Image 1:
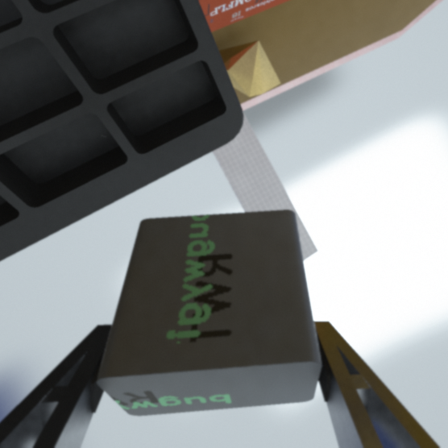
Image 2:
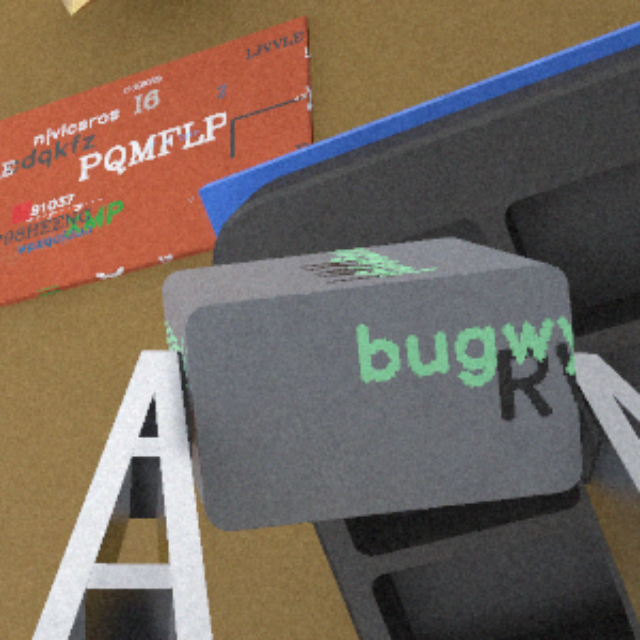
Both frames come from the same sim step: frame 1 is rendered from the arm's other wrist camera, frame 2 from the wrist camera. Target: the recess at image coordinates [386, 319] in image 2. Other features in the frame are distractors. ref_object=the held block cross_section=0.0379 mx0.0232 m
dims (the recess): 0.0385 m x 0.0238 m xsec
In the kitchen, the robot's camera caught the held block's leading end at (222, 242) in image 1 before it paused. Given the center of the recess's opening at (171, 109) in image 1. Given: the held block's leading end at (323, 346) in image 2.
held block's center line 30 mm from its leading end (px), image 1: (217, 373)
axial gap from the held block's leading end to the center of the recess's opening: 58 mm
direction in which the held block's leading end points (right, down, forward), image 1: [-0.07, -0.64, 0.76]
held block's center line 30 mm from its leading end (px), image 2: (378, 393)
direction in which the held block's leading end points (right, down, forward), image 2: [0.01, -0.12, 0.99]

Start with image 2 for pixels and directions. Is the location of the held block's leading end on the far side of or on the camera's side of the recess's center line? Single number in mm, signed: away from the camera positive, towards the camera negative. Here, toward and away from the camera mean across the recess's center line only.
-11

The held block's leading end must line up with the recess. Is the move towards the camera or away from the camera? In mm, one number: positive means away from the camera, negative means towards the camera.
+11
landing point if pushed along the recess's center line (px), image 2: (377, 242)
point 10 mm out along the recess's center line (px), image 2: (379, 337)
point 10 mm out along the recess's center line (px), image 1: (176, 120)

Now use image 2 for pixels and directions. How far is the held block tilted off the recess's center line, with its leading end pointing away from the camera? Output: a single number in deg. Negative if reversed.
+15

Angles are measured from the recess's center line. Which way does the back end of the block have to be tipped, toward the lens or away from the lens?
Away from the lens

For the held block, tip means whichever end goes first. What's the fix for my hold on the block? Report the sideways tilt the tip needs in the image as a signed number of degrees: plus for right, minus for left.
14°

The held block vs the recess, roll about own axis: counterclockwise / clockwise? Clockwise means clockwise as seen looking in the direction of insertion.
clockwise
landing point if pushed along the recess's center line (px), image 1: (178, 138)

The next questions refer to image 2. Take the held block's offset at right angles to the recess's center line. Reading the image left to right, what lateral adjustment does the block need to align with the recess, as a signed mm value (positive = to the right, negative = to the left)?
+6 mm

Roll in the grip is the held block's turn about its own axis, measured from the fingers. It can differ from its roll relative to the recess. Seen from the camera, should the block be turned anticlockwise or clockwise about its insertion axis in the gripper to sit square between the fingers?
Clockwise

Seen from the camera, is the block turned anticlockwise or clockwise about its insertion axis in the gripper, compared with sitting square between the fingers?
Anticlockwise

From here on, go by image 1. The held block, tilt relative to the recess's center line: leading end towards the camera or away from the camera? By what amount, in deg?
towards, 3°
